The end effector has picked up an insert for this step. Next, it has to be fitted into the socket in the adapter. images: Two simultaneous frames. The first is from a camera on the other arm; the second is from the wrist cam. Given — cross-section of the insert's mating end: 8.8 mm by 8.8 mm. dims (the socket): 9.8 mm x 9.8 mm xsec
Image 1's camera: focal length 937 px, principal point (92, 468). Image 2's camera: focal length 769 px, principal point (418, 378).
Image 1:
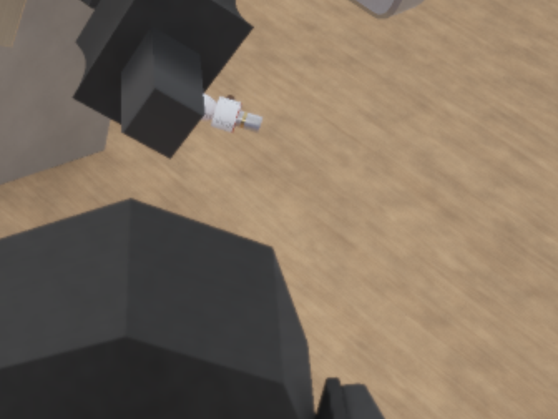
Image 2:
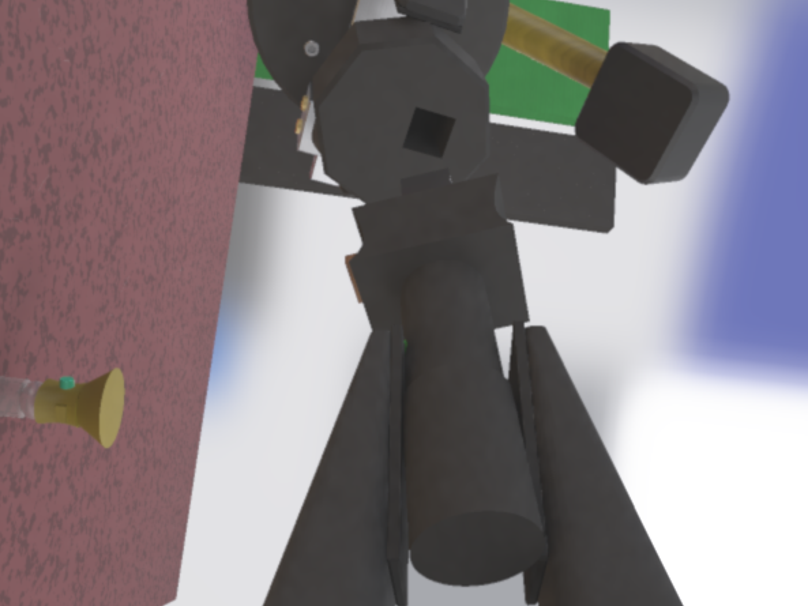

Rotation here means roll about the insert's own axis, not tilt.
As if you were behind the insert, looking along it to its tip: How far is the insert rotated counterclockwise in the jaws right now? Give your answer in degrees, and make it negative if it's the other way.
11
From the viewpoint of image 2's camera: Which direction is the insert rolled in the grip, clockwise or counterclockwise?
counterclockwise
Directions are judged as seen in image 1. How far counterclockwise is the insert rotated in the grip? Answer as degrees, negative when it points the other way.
-11
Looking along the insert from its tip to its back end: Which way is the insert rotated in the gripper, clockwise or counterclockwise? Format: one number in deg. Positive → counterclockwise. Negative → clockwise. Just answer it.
-11
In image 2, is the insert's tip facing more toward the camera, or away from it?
away
